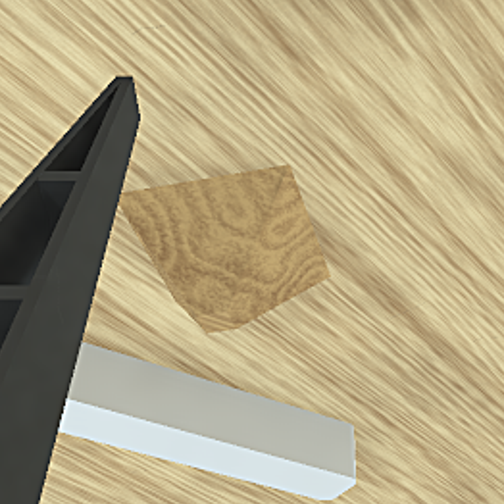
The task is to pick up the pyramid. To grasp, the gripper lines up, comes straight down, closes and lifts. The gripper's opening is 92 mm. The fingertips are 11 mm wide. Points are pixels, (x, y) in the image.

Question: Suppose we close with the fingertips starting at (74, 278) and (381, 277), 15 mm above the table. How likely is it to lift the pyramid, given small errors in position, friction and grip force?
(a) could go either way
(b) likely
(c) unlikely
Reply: c
